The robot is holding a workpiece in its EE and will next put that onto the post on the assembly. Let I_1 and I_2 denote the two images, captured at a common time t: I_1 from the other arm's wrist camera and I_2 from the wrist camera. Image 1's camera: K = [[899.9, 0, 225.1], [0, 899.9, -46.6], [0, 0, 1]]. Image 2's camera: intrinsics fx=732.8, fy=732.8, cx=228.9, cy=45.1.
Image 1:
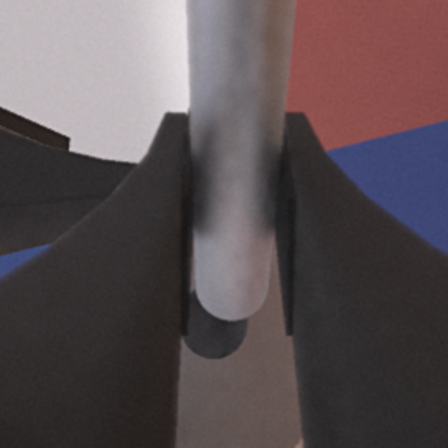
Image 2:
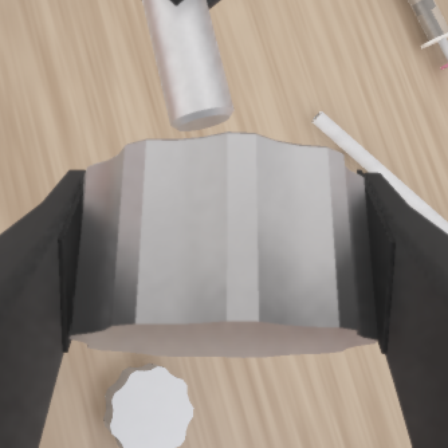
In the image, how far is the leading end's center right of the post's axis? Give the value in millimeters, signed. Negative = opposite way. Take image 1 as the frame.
-2
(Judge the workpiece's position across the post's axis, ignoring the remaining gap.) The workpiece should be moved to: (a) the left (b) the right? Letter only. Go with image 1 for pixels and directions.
b
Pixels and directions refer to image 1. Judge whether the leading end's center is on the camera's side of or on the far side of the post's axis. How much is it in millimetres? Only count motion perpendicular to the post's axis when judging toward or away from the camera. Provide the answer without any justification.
1 mm to the camera's side
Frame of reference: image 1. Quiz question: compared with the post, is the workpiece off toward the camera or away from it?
Toward it
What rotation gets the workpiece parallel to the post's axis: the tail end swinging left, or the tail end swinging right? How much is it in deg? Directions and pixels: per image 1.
10.0 deg right
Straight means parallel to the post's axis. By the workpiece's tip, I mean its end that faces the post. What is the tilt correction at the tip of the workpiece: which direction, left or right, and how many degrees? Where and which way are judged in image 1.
Left, 10.0°
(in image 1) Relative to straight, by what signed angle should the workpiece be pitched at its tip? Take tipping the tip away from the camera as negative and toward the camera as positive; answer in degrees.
-14.3°
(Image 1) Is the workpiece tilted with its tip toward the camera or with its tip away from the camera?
It's tilted 14.3° with its tip toward the camera.
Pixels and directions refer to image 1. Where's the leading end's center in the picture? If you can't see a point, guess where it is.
x=213, y=320
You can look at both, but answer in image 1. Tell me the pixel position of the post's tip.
x=231, y=287
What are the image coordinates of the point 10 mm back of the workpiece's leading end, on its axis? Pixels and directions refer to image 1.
x=200, y=331
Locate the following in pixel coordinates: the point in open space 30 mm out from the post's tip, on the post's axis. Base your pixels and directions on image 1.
x=228, y=378
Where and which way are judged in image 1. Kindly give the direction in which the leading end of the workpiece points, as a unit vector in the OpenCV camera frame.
[0.18, -0.49, -0.85]
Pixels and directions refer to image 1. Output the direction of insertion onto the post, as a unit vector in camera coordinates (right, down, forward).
[0.01, -0.70, -0.71]
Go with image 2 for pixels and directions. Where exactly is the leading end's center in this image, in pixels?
x=224, y=181
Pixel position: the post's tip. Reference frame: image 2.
x=203, y=123
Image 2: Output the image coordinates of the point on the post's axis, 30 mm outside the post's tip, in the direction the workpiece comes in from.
x=262, y=366
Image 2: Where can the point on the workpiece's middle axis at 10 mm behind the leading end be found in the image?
x=223, y=264
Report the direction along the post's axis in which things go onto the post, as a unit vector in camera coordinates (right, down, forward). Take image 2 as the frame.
[-0.24, -0.92, 0.30]
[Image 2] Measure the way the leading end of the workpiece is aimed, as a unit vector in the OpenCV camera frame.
[0.00, -0.88, 0.47]
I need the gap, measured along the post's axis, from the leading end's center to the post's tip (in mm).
8
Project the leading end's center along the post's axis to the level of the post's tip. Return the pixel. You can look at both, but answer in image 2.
x=208, y=118
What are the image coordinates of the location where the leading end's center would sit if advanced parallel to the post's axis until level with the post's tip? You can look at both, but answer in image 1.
x=213, y=292
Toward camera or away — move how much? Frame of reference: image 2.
2 mm away from the camera.
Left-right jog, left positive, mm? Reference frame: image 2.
1 mm
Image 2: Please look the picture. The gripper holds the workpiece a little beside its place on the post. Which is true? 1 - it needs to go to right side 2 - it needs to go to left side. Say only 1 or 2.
2
